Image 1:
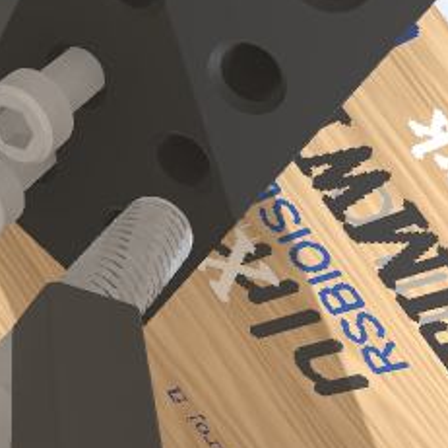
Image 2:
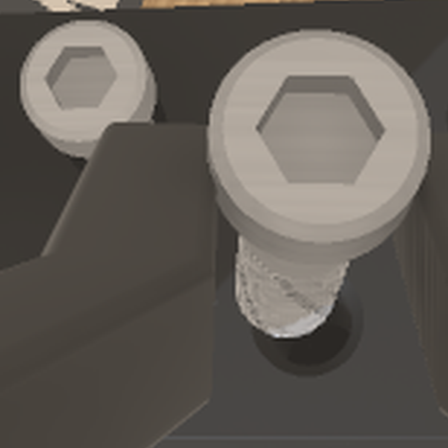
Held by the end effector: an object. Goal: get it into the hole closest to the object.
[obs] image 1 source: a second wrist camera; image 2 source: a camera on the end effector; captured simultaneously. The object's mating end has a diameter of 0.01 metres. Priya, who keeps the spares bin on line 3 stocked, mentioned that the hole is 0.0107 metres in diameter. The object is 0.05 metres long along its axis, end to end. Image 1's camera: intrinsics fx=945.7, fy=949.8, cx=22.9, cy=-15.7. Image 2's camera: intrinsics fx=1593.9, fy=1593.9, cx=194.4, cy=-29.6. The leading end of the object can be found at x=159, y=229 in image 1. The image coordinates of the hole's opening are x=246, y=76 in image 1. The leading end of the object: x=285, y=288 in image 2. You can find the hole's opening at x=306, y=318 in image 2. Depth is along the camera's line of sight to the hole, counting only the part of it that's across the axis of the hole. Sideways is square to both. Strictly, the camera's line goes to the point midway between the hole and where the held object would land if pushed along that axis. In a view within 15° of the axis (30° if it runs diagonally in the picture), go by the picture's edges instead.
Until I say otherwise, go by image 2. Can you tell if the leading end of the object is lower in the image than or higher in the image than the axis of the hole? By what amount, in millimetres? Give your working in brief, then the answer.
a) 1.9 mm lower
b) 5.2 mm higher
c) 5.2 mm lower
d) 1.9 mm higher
Tip at x=285, y=288, hole at x=306, y=318
Gap along the axis ≈ 39.9 mm
Pushed straight in, it lands at x=319, y=362
Its miss has a component of 43.4 px toward the bottom of the picture
Scale that way ≈ 8.33 px/mm
Offset = 43.4 / 8.33 = 5.2 mm
Final answer: c

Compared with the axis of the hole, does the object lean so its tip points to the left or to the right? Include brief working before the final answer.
Tip at x=285, y=288
30 mm back along its center line: x=303, y=206
If it were straight, that would be at x=247, y=206
The difference has a component of 55.9 px to the right
At about 12.36 px/mm, that's 55.9 / 12.36 = 4.5 mm
Its rear end leans asin(4.5 / 30) = 9° that way, so its tip points to the left
Final answer: left
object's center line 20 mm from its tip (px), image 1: x=88, y=311
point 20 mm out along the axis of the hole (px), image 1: x=191, y=136
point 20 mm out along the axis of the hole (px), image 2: x=290, y=281
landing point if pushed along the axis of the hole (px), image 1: x=276, y=91

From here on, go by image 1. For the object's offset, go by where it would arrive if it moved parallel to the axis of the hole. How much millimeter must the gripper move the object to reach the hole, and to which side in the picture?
5.1 mm to the left

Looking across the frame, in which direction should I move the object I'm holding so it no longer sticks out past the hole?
To the left.
